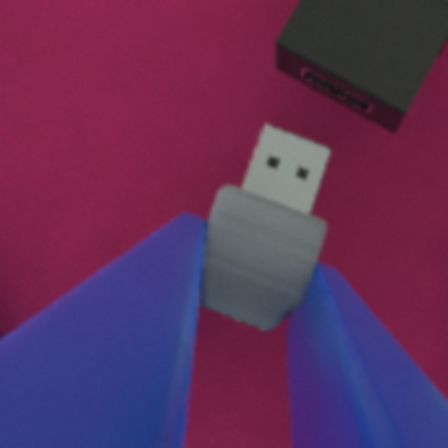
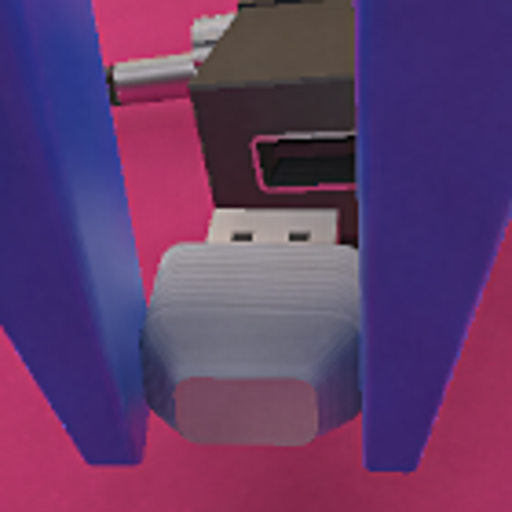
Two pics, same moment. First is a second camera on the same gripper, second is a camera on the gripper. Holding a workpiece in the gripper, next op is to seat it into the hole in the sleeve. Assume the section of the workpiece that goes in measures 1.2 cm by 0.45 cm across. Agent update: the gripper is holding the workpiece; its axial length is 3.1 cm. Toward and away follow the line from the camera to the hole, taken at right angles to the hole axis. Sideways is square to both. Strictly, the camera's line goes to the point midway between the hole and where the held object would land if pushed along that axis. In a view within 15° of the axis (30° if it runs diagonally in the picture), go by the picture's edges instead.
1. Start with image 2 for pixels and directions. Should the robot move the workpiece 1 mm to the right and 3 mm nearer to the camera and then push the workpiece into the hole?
Not yet. Swing the workpiece's rear end 8 deg to the left and 6 deg further from the camera, pivoting on its tip. Turn it 8 deg anticlockwise, as seen from its rear end. Then make that move, and guide it straight in.

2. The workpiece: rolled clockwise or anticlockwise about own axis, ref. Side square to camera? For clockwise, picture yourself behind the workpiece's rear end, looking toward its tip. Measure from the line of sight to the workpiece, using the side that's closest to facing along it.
anticlockwise
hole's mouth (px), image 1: (336, 90)
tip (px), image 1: (296, 137)
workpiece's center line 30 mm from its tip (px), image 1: (237, 311)
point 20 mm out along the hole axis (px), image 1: (279, 192)
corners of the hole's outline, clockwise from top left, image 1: (304, 69), (370, 105), (367, 111), (303, 76)
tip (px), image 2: (276, 229)
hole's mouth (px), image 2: (319, 161)
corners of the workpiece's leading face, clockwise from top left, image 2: (212, 207), (338, 209), (339, 251), (215, 250)
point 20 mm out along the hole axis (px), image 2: (268, 262)
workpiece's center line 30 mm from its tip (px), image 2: (247, 403)
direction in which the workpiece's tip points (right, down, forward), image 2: [0.07, -0.64, 0.76]
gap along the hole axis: 10 mm
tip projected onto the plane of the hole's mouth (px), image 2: (302, 180)
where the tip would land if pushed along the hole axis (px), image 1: (324, 86)
